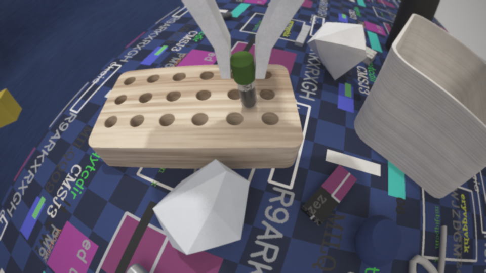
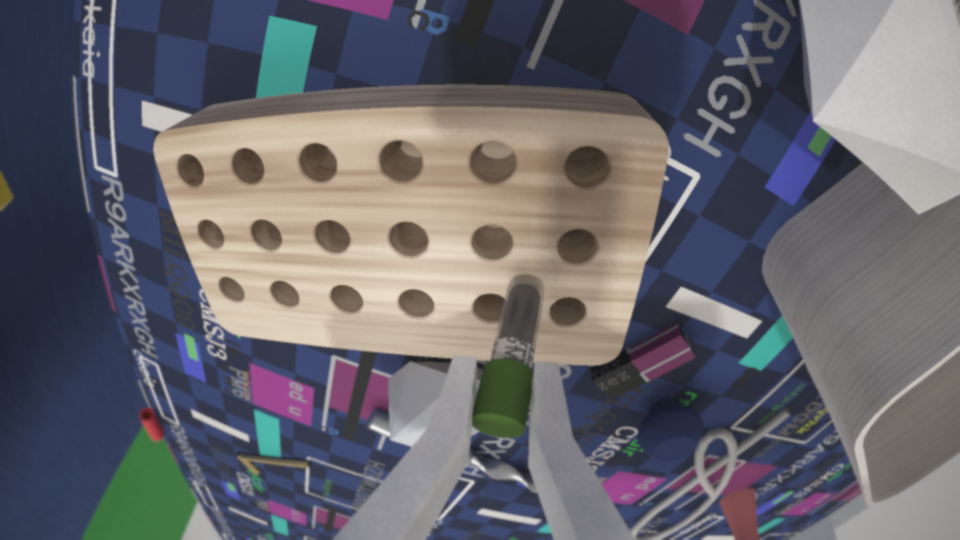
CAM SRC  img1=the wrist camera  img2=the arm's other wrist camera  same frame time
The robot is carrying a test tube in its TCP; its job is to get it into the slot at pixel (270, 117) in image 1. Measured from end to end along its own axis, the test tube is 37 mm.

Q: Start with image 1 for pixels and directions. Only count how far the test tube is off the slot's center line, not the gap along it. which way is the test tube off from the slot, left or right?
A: left
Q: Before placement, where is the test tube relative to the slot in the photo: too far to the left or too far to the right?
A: It's too far to the left.
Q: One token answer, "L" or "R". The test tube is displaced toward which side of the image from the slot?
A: L
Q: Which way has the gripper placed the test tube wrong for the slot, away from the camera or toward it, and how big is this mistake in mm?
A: Away from the camera, 7.4 mm.
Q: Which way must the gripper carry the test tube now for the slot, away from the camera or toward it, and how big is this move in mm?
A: Toward the camera, 7.4 mm.
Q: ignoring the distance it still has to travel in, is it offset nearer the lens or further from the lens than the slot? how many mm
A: further from the lens, 7.4 mm
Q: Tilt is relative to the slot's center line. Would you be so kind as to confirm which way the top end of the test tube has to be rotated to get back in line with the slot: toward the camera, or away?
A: Away
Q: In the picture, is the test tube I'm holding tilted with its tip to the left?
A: No
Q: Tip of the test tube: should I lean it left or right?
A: Left.
